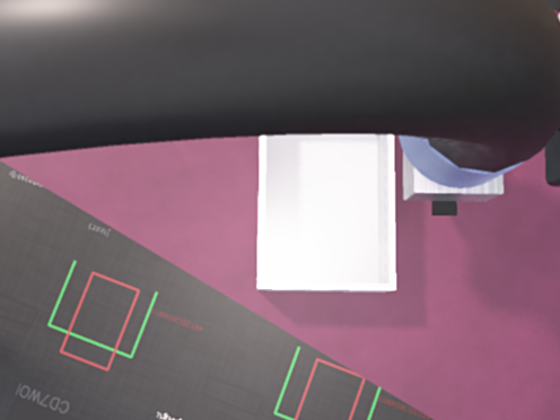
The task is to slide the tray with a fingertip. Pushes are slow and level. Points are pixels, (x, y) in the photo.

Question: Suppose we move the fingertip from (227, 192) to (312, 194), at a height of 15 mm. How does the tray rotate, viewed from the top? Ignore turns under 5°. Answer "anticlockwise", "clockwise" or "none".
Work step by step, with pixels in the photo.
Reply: In the photo, it goes mostly right.
The center of mass is at (322, 195).
The push's line passes through the center of mass.
Pushing right, through the center of mass, slides it with almost no turn.
Answer: none
